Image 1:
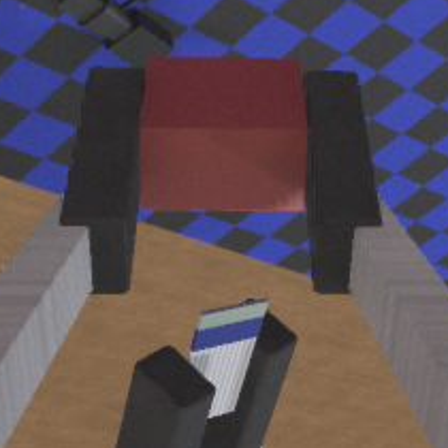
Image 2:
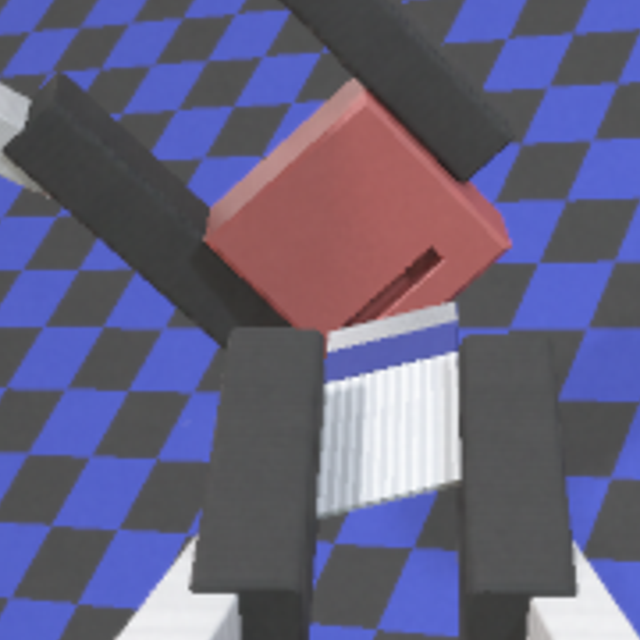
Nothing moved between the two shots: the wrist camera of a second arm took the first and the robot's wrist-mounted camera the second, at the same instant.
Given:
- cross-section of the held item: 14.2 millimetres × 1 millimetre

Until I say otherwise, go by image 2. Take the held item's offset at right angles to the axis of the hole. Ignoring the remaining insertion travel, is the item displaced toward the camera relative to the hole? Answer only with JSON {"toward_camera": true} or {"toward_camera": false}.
{"toward_camera": true}
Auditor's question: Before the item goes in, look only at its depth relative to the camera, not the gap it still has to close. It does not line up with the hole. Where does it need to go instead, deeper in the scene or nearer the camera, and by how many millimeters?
Deeper in the scene, 7.0 mm
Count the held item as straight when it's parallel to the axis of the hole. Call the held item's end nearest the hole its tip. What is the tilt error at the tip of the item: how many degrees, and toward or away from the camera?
12° toward the camera
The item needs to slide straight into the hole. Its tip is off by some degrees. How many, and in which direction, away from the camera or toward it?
12 degrees, toward the camera.
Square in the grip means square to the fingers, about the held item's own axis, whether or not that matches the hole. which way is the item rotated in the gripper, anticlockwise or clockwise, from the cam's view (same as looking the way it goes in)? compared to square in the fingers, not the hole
anticlockwise
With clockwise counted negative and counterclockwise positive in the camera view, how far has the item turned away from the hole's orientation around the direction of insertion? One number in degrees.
-26°
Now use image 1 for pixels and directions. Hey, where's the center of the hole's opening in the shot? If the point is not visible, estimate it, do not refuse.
[214, 151]
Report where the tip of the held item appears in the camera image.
[234, 306]
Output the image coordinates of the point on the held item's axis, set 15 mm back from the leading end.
[219, 360]
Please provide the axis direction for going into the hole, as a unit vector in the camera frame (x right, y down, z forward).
[0.06, -0.87, -0.48]
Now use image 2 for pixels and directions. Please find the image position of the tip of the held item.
[393, 320]
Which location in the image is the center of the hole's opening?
[391, 295]
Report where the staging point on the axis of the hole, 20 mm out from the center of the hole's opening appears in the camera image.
[398, 348]
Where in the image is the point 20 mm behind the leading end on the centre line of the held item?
[390, 424]
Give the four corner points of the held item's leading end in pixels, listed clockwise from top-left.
[328, 332], [455, 301], [458, 308], [331, 339]
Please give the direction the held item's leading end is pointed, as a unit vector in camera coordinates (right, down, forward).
[-0.11, -0.55, 0.83]
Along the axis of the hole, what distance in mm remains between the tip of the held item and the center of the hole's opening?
30.5 mm
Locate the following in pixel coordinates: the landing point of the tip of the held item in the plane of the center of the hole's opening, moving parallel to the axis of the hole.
[384, 241]
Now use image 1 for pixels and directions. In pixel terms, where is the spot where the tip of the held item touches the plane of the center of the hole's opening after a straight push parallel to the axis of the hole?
[237, 167]
